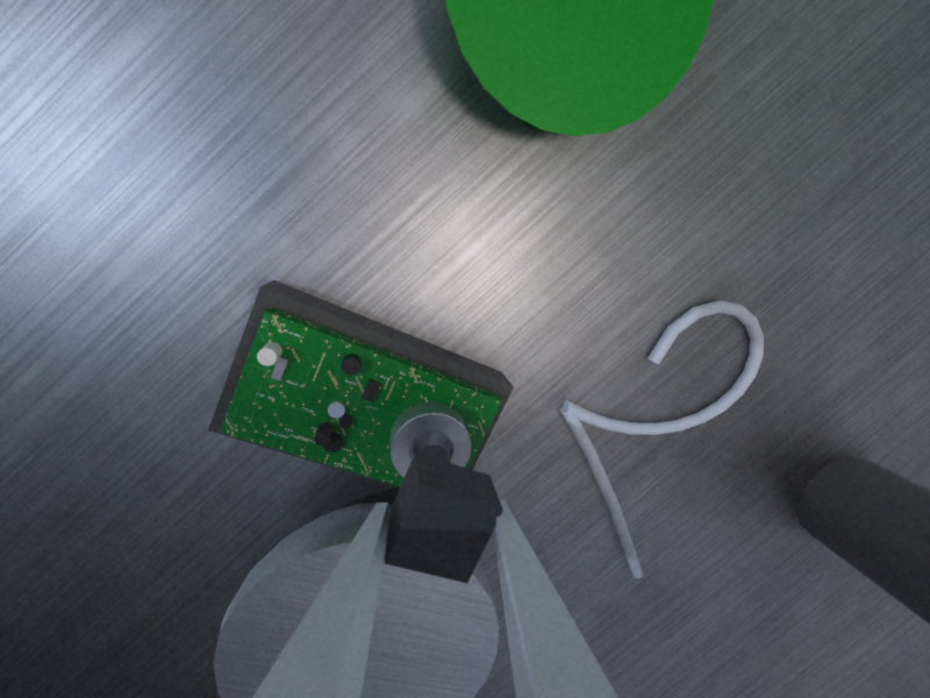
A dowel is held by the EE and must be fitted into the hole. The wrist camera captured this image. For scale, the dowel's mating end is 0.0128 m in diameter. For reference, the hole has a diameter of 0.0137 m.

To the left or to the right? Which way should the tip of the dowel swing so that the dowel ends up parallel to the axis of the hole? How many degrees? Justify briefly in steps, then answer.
Tip at [432, 461]
30 mm back along its center line: [440, 514]
If it were straight, that would be at [442, 515]
The difference has a component of 1.9 px to the left
At about 3.52 px/mm, that's 1.9 / 3.52 = 0.5 mm
Its rear end leans asin(0.5 / 30) = 1° that way, so its tip points to the right
=> 1 degree left
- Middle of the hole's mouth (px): [431, 450]
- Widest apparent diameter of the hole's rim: 38 px
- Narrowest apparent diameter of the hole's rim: 33 px
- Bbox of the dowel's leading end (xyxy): [414, 444, 450, 477]
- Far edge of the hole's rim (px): [434, 467]
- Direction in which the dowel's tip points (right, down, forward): [-0.15, -0.26, 0.95]
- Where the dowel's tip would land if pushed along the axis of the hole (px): [430, 453]
